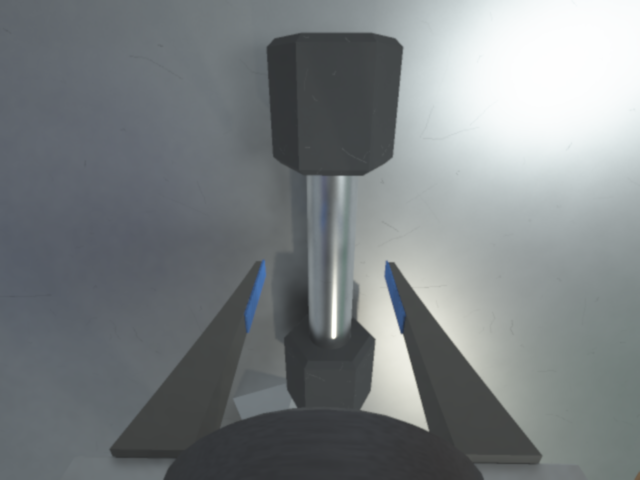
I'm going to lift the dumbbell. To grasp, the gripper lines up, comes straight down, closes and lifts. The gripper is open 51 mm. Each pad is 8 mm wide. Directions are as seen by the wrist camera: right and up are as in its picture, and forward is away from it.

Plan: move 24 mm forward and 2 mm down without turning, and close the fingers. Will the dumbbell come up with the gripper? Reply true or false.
false

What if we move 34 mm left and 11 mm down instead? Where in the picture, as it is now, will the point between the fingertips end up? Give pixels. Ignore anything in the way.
(246, 294)

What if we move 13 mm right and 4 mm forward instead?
(354, 267)
